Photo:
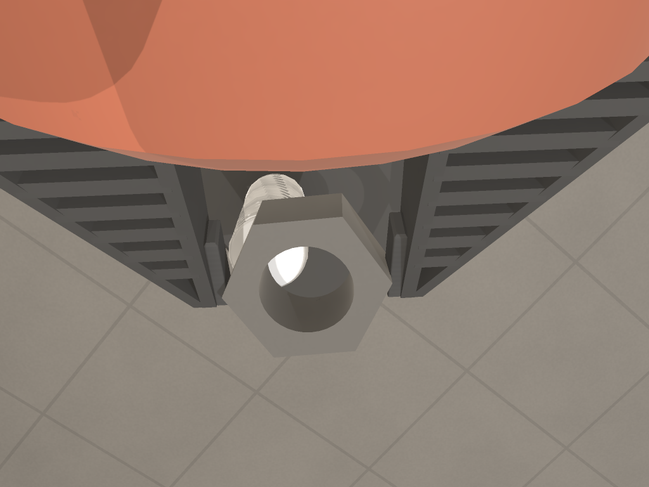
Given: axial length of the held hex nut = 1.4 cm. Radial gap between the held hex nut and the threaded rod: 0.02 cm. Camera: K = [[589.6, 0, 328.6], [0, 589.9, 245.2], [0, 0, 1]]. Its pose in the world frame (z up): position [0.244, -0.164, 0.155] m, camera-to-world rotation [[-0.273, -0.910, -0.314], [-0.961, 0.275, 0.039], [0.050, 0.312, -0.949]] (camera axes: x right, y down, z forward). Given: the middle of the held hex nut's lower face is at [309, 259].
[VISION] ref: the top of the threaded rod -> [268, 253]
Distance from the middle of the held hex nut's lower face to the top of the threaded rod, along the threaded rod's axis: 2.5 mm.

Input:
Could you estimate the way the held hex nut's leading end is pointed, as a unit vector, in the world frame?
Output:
[0.05, -0.08, -1.00]
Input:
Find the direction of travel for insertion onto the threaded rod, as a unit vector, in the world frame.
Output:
[0.00, 0.00, -1.00]
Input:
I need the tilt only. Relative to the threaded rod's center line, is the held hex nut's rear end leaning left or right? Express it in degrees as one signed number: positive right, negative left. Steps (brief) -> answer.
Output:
Leading end at [309, 259]
10 mm back along its center line: [307, 281]
If it were straight, that would be at [310, 278]
The difference has a component of 3.2 px left
At about 5.63 px/mm, that's 3.2 / 5.63 = 0.6 mm
Its rear end leans asin(0.6 / 10) = 3° that way, so its leading end points right
=> -3
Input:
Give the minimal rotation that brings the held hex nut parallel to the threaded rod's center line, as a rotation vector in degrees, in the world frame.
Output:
[4, 3, 0]
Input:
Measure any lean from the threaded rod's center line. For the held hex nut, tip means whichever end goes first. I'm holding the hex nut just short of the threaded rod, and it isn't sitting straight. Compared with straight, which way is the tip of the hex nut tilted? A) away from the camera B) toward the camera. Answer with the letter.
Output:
B
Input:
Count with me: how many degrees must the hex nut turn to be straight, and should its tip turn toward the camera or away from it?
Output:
4 degrees, away from the camera.
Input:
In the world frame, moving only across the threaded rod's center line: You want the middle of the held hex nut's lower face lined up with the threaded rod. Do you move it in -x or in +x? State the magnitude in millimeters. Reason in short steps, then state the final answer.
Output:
Move right ≈ -8.1 mm, along [-0.33, -0.94, 0.00]
Move away from the camera ≈ 0.0 mm, along [-0.94, 0.33, 0.00]
x: -8.1 × -0.33 + 0.0 × -0.94 = 2.7 mm
=> +x, 2.7 mm
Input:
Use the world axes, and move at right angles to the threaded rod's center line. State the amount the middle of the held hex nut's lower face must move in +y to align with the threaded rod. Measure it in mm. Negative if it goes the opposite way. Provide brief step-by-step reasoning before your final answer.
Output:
Move right ≈ -8.1 mm, along [-0.33, -0.94, 0.00]
Move away from the camera ≈ 0.0 mm, along [-0.94, 0.33, 0.00]
y: -8.1 × -0.94 + 0.0 × 0.33 = 7.6 mm
=> 7.6
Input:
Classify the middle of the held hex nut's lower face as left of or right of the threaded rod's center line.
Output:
right
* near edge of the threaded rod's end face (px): [269, 218]
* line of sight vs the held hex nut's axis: 23°
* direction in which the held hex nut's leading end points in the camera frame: [0.01, -0.37, 0.93]
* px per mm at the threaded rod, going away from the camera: 4.8
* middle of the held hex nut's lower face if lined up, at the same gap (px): [267, 257]
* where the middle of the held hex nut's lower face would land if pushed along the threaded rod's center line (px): [309, 255]
